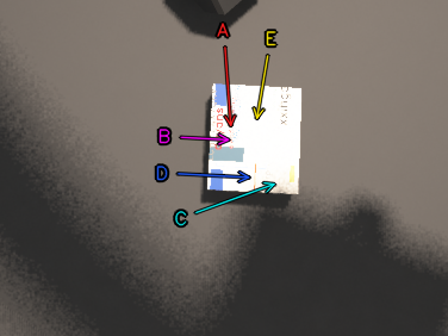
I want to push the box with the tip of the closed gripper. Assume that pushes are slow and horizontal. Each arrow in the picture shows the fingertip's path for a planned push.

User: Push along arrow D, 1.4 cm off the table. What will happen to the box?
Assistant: It slides, and turns counterclockwise by about 35° (seen from above).
